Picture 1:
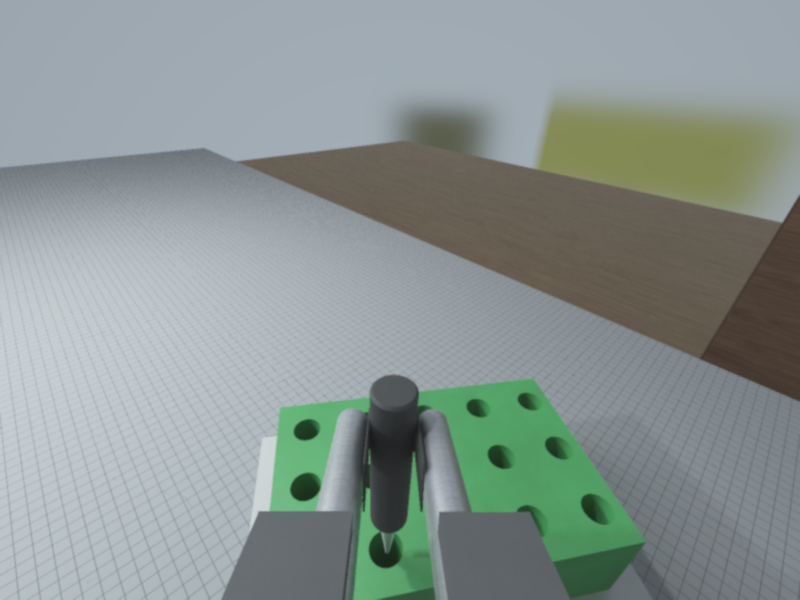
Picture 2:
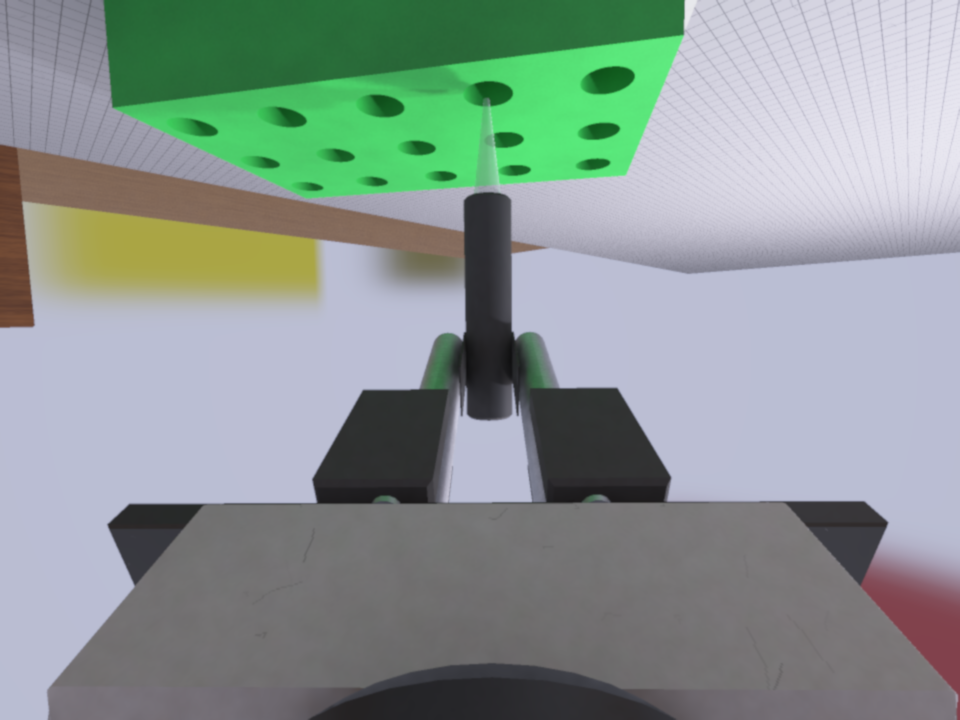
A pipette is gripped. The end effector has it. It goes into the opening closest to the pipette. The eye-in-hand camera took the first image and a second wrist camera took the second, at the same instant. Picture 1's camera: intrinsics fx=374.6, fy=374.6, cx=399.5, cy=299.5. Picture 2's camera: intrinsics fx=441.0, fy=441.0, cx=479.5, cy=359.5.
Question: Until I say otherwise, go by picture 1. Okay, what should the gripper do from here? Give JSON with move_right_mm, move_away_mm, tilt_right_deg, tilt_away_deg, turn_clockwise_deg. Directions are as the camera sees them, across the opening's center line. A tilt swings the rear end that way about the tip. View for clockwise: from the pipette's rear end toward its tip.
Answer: {"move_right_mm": -0.7, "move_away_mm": 2.2, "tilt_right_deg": 0, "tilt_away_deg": 0, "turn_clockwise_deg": 0}
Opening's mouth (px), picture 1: [385, 548]
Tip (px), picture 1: [387, 551]
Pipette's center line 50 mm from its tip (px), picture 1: [389, 492]
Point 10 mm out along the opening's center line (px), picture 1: [386, 538]
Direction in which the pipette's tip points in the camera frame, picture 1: [-0.04, 0.85, 0.53]
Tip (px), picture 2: [486, 99]
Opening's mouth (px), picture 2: [488, 94]
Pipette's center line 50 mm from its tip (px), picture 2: [487, 248]
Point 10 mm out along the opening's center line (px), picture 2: [488, 124]
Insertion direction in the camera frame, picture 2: [-0.01, -1.00, -0.09]
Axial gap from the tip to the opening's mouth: 2.6 mm
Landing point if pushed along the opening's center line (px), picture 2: [486, 91]
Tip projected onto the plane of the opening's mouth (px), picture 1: [387, 553]
